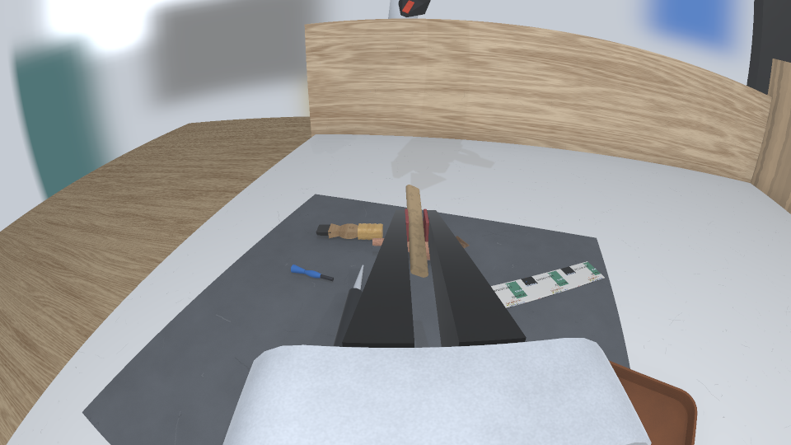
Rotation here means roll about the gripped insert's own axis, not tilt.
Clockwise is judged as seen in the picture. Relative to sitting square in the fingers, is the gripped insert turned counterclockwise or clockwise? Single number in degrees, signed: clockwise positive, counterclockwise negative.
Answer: 28
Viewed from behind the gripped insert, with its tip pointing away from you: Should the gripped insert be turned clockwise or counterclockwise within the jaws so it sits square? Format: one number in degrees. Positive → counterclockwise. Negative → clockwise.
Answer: 28
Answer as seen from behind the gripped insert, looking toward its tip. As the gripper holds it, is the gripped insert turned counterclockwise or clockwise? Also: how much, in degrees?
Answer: 28° clockwise
